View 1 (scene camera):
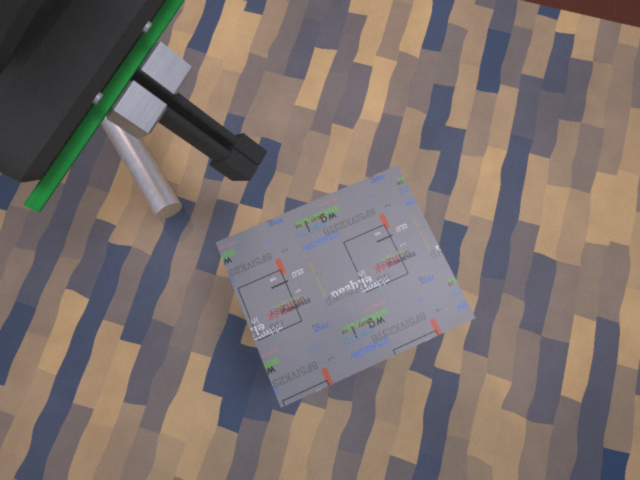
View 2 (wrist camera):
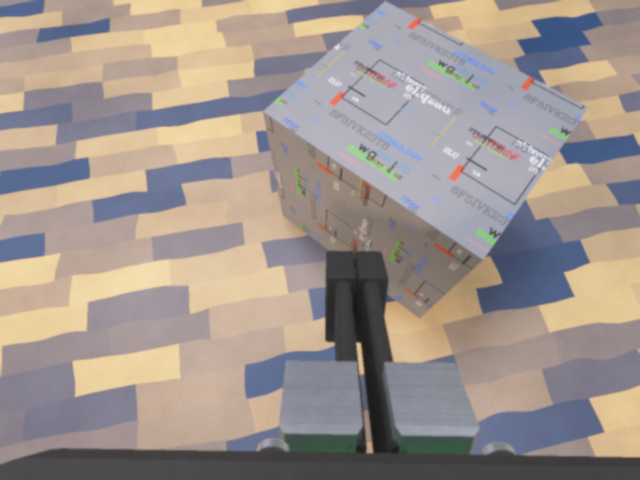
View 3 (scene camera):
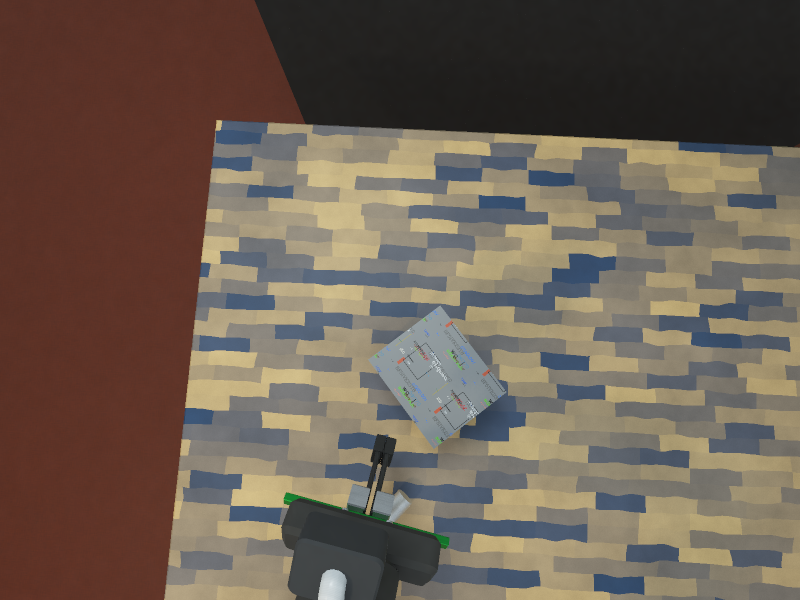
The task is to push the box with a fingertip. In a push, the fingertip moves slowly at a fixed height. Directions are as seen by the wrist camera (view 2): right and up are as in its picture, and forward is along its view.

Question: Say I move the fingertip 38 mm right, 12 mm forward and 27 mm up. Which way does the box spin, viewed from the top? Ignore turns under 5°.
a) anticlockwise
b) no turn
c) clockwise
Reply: a
